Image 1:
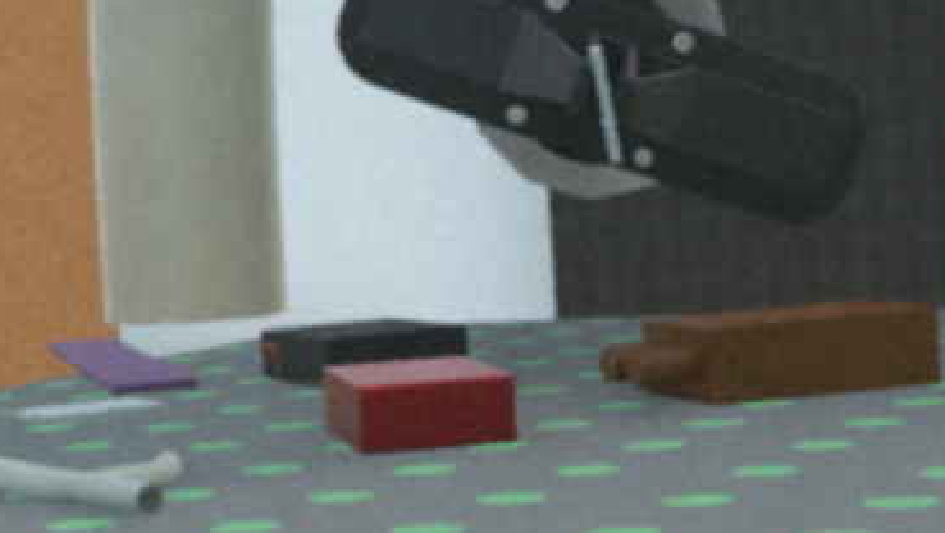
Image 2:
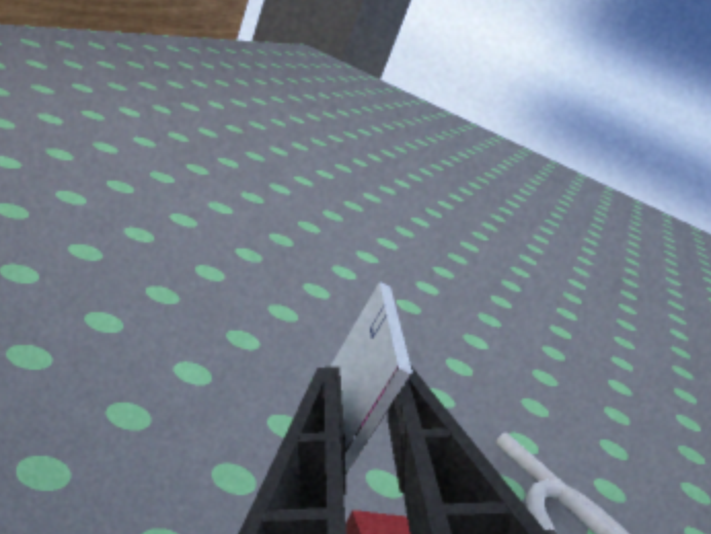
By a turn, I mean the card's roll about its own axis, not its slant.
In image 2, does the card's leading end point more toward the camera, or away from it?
away
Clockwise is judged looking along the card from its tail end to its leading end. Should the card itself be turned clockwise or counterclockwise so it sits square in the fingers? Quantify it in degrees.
29° counterclockwise
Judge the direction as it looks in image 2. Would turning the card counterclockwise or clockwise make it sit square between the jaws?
counterclockwise
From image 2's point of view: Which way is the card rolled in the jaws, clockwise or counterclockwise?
clockwise
